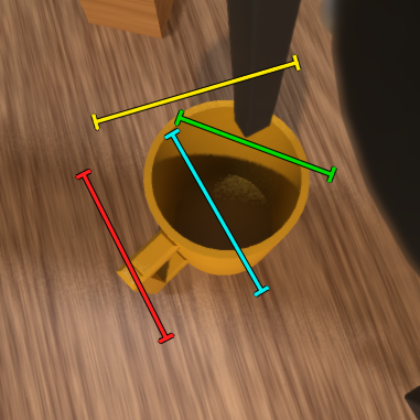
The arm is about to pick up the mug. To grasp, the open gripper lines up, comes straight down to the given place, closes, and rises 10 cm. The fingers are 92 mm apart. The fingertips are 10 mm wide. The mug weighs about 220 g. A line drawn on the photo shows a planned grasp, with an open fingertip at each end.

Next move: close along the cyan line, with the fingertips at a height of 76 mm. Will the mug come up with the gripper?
Yes
